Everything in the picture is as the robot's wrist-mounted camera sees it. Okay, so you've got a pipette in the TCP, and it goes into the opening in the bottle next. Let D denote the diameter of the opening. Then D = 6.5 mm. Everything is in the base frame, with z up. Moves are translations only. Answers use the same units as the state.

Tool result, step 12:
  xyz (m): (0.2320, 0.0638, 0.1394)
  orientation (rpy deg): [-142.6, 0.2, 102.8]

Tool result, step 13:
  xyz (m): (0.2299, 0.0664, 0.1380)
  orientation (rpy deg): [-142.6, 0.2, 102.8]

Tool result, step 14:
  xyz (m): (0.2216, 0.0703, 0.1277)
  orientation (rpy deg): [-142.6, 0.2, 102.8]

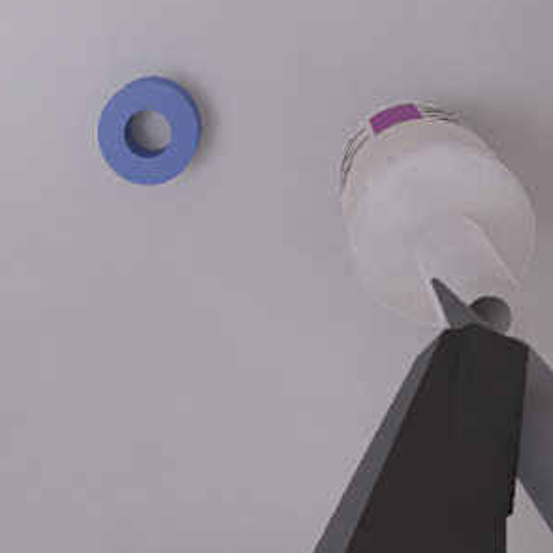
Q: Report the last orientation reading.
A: [-142.6, 0.2, 102.8]
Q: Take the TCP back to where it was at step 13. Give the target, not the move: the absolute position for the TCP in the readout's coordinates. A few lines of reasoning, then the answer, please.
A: Now at (0.2216, 0.0703, 0.1277)
Move by (0.0083, -0.0039, 0.0103)
x: 0.2216 + 0.0083 = 0.2299
y: 0.0703 - 0.0039 = 0.0664
z: 0.1277 + 0.0103 = 0.1380
Final answer: (0.2299, 0.0664, 0.1380)
